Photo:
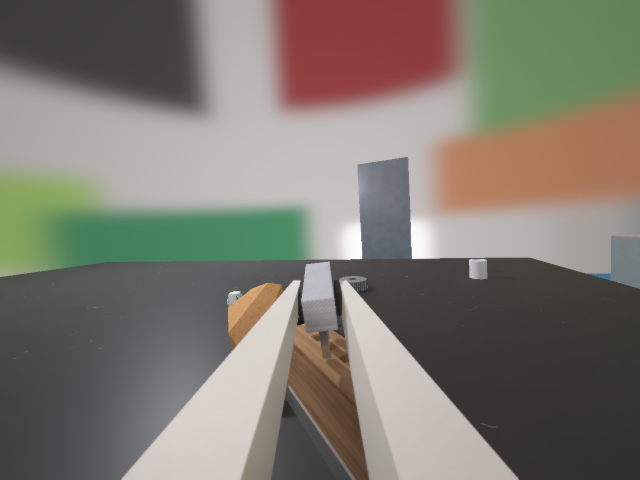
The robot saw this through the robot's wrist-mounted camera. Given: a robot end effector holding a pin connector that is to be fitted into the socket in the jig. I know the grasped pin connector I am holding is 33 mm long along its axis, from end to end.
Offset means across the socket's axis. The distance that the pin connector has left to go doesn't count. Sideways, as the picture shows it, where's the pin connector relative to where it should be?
Too far left

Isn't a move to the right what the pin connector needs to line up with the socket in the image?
Yes

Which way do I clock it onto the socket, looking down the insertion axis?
Counterclockwise

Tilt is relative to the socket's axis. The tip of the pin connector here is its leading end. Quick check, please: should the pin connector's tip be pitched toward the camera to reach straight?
Yes

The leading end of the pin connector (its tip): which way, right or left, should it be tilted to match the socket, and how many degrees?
Left, 3°

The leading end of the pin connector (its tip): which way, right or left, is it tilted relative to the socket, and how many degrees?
Right, 3°
